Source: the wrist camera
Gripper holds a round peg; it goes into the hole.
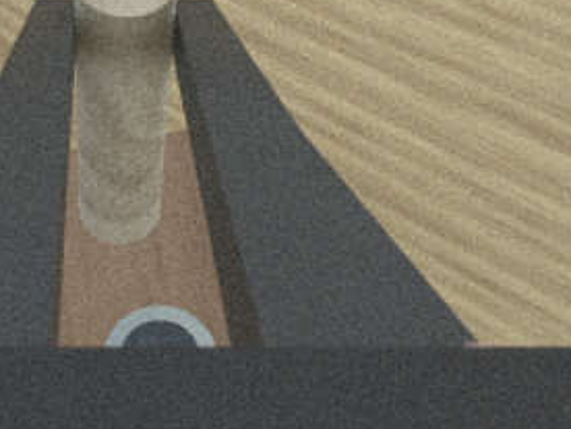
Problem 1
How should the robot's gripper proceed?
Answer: Tilt the round peg's top 3° left and 4° farther from the camera, pivoting on its tip. Shift the round peg 7.6 mm right and 4.1 mm closer to the camera. Then push it straight in.
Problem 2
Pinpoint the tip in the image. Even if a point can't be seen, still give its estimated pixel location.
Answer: (119, 207)
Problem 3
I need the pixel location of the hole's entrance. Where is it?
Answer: (160, 356)
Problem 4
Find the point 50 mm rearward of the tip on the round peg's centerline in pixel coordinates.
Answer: (123, 52)
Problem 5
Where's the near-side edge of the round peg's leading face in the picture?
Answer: (120, 243)
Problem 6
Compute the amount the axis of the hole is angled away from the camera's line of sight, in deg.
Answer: 28°
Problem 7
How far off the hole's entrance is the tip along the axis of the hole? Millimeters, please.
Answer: 53.5 mm
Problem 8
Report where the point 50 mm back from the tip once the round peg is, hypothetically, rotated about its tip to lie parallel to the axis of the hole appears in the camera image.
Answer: (109, 36)
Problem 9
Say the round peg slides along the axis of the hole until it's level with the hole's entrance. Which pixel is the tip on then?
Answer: (127, 341)
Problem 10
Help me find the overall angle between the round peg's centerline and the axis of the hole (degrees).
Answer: 5°
